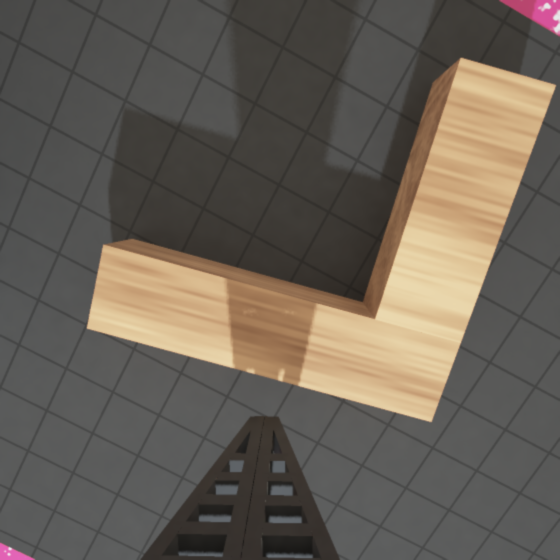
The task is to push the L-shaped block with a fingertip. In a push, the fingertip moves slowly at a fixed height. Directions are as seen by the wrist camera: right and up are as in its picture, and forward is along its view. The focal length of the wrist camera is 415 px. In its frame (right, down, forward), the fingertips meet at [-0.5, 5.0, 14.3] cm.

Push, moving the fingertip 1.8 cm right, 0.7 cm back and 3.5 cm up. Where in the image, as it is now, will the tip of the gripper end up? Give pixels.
[317, 325]

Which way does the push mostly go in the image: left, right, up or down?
up

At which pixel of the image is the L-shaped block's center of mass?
[340, 279]

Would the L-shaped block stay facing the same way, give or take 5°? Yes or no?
Yes
